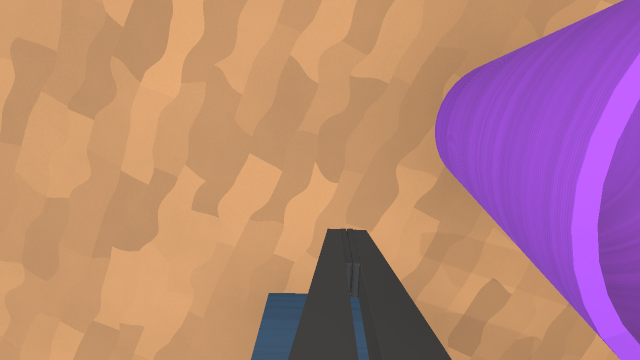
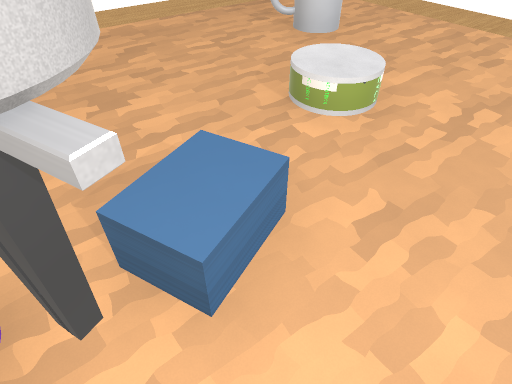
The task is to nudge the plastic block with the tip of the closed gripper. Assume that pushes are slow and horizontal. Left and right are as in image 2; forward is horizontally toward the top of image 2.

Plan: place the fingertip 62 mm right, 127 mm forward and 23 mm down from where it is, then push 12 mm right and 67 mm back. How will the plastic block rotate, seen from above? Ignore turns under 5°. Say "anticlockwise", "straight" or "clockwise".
clockwise
